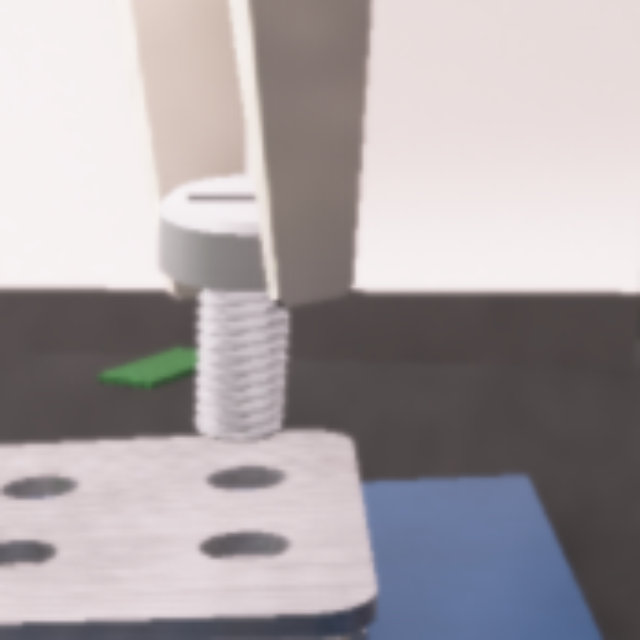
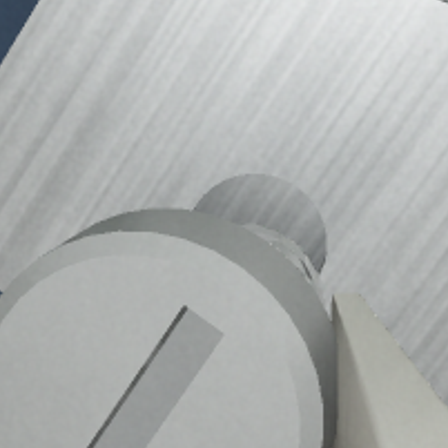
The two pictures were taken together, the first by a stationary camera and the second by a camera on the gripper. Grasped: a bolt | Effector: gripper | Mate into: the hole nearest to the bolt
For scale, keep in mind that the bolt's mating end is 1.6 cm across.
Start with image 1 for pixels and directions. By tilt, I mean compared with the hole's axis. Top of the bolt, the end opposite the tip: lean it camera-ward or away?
Away
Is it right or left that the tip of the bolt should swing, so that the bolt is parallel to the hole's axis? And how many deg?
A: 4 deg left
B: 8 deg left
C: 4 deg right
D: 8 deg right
C
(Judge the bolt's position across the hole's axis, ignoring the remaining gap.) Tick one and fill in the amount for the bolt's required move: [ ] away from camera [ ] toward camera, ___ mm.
Toward camera, 1.2 mm
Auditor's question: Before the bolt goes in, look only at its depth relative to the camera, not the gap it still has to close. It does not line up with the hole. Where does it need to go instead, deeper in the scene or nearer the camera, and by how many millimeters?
Nearer the camera, 1.2 mm
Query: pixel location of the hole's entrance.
(244, 545)
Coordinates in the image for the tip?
(238, 426)
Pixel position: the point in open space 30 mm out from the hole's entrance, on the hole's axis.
(240, 386)
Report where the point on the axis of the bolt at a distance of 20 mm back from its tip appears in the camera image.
(243, 320)
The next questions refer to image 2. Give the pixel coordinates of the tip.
(251, 295)
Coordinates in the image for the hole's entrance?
(255, 243)
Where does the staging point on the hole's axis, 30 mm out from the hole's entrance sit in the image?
(233, 312)
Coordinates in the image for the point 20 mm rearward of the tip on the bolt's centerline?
(203, 346)
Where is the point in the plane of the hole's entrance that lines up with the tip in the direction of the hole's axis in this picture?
(266, 245)
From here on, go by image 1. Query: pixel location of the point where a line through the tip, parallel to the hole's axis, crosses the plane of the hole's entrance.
(241, 543)
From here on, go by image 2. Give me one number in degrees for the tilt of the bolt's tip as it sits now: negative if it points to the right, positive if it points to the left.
-9°
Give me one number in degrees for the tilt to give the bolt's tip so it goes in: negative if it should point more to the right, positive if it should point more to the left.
+9°
